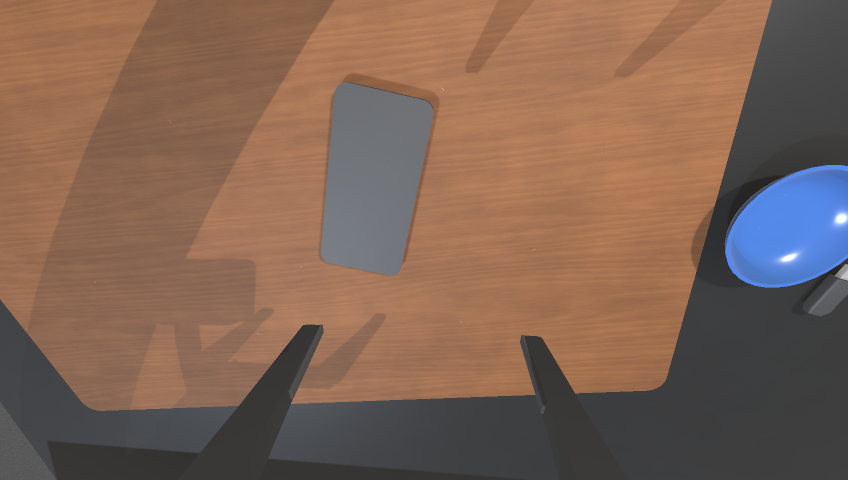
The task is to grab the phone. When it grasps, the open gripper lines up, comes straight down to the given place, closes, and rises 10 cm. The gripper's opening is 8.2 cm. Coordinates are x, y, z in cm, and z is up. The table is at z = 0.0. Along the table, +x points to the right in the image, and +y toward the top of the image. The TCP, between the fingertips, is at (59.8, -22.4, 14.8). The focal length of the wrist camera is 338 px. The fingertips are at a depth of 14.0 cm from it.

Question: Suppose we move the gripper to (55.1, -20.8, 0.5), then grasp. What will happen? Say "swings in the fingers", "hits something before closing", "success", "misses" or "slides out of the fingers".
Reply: success
